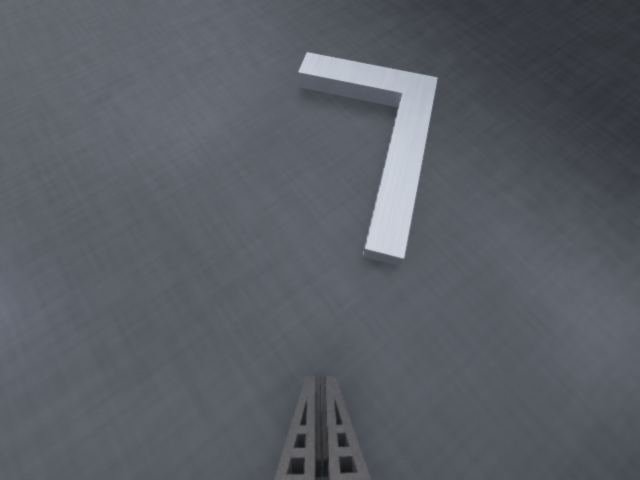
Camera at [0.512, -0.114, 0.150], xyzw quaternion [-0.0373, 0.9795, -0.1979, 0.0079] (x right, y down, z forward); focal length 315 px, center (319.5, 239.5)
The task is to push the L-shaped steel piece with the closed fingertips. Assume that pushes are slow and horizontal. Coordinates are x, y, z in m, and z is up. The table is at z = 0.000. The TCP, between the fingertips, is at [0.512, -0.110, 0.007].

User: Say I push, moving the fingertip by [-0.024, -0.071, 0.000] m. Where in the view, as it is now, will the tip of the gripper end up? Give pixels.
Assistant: [378, 231]

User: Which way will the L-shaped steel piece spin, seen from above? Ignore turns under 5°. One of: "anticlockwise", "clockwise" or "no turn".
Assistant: no turn
